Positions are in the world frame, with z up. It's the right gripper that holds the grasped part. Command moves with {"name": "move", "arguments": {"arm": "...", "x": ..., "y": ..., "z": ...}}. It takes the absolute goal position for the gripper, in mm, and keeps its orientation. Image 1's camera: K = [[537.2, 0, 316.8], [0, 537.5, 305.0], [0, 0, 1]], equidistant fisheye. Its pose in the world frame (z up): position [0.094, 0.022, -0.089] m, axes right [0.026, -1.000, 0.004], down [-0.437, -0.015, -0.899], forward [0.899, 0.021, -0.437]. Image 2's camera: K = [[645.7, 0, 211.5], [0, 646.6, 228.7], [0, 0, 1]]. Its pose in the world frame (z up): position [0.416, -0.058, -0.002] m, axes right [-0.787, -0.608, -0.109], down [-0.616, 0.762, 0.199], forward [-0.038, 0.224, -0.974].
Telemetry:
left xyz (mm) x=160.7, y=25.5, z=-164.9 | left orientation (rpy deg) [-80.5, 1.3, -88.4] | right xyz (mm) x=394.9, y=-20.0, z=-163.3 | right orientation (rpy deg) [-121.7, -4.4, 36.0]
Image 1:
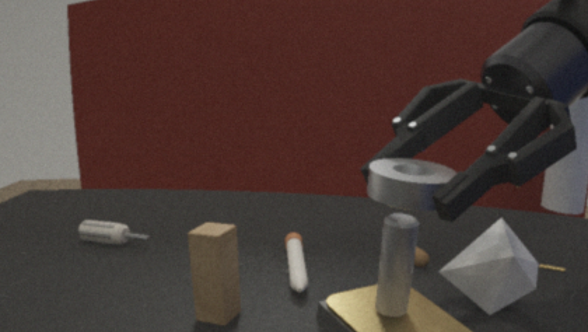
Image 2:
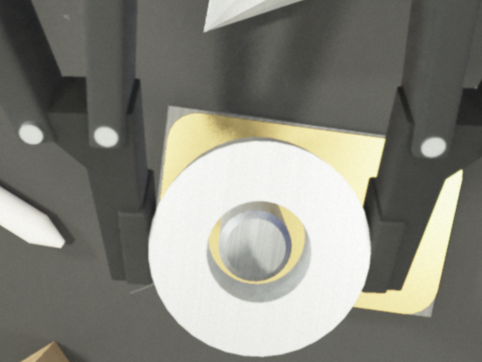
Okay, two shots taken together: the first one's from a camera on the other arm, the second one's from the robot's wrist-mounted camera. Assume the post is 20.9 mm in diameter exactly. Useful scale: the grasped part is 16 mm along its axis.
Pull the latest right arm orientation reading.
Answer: [-121.7, -4.4, 36.0]
